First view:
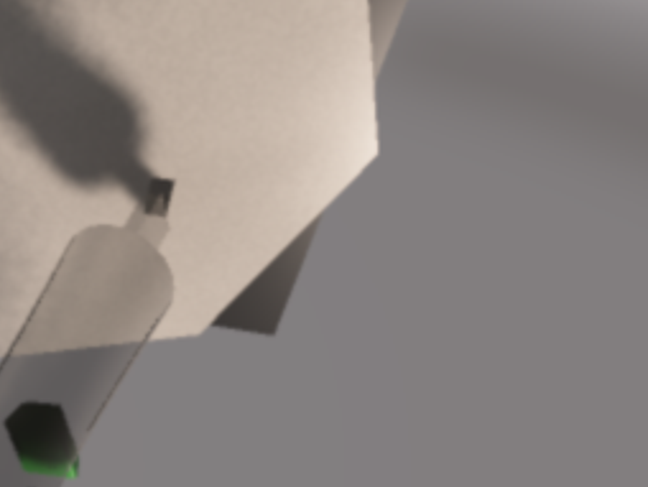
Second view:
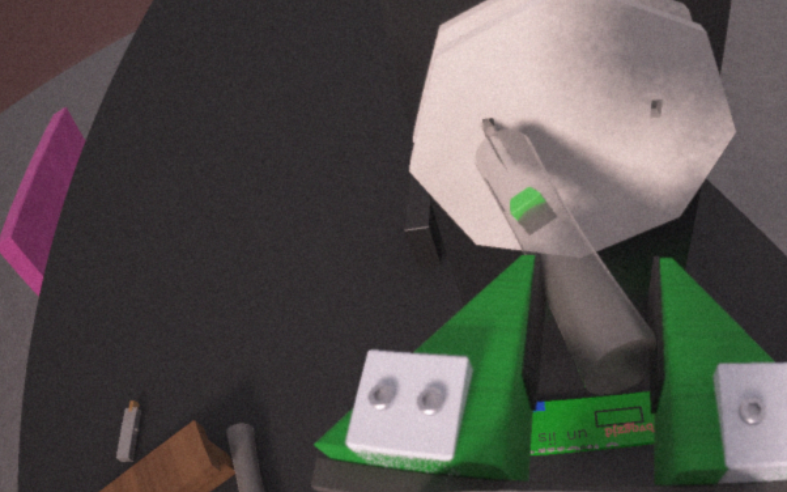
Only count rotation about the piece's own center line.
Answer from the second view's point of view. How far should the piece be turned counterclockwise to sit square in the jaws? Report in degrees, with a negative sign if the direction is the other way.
-24

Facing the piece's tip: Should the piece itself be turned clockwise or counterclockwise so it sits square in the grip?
Counterclockwise

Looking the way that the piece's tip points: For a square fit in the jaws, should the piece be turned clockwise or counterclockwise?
Clockwise

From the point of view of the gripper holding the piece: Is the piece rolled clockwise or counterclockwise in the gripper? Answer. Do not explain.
Counterclockwise
